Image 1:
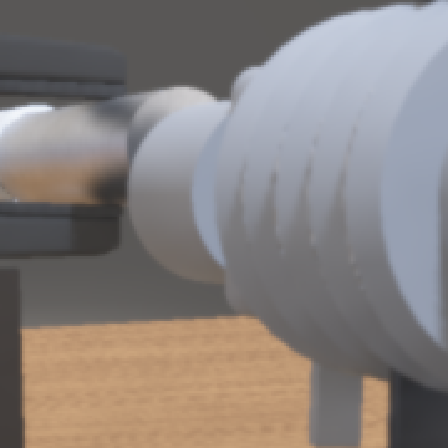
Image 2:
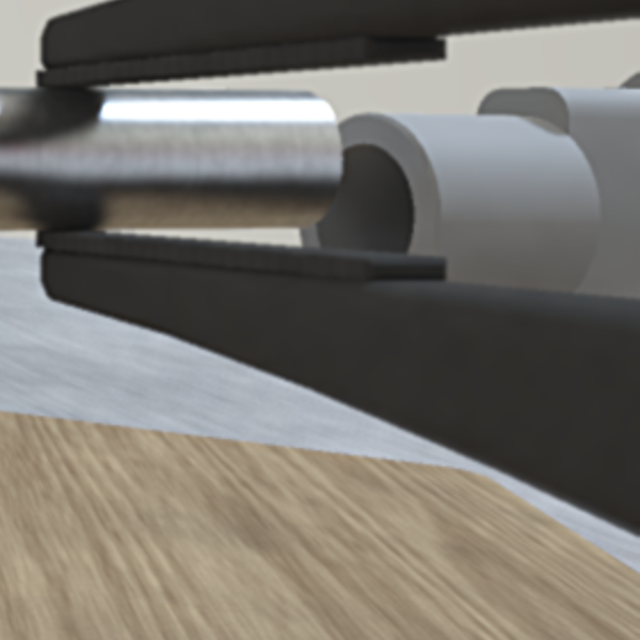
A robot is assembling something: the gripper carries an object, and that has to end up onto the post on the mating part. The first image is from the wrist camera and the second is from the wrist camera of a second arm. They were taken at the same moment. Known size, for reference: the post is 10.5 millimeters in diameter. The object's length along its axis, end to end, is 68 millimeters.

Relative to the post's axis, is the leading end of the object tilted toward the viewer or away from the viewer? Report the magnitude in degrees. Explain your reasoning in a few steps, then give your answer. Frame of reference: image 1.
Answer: If it were straight, the object would be seen about 21° from end-on
It's seen about 23° from end-on
Its back end leans 23 - 21 = 2° away from the viewer, so its leading end points toward the viewer
So: toward, 2 deg
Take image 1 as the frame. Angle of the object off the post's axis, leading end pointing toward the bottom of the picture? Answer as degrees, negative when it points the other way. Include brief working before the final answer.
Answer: Leading end at (211, 192)
30 mm back along its center line: (373, 194)
If it were straight, that would be at (357, 188)
The difference has a component of 7.0 px toward the bottom of the picture
At about 13.73 px/mm, that's 7.0 / 13.73 = 0.5 mm
Its back end leans asin(0.5 / 30) = 1° that way, so its leading end points toward the top of the picture
So: -1
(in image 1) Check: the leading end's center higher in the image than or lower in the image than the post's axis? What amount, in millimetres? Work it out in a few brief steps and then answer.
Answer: Leading end at (211, 192), post at (182, 145)
Gap along the axis ≈ 6.1 mm
Pushed straight on, it lands at (186, 193)
Its miss has a component of 47.9 px toward the bottom of the picture
Scale that way ≈ 11.16 px/mm
Offset = 47.9 / 11.16 = 4.3 mm
So: lower, 4.3 mm
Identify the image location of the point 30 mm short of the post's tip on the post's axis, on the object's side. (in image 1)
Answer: (318, 132)
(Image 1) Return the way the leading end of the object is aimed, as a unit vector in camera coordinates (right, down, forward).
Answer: [-0.24, -0.04, 0.97]
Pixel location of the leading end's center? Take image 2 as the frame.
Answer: (363, 214)
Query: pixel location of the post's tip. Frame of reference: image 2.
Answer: (297, 158)
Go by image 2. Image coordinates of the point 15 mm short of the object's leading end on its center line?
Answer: (524, 215)
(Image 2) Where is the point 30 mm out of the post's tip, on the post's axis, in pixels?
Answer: (631, 158)
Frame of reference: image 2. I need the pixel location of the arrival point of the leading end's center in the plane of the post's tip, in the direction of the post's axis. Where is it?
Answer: (292, 215)
